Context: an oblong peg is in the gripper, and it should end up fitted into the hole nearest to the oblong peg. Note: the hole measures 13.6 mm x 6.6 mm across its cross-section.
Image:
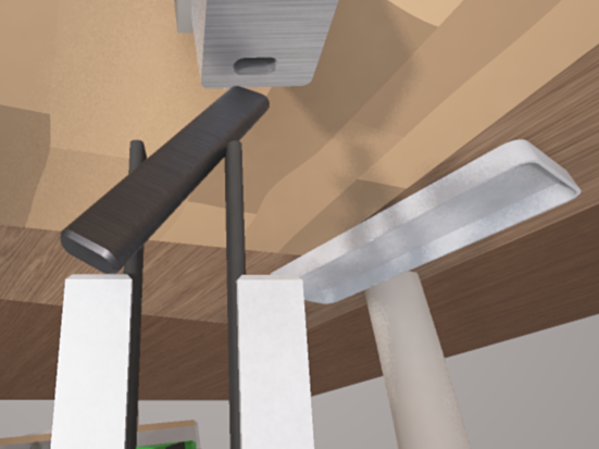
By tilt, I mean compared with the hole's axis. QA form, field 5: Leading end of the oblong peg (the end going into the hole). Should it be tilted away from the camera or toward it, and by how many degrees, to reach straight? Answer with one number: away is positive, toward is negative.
-29°

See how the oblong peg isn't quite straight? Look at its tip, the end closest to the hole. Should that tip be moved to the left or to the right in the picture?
Left

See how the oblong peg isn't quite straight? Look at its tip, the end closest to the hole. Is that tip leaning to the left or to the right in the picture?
Right

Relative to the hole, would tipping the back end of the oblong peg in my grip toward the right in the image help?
Yes

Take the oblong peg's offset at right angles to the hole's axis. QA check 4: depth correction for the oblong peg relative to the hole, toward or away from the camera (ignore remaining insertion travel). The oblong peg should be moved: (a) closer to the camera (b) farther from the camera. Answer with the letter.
a

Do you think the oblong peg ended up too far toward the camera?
No

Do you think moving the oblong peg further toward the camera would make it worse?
No

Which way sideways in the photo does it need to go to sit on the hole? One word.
right
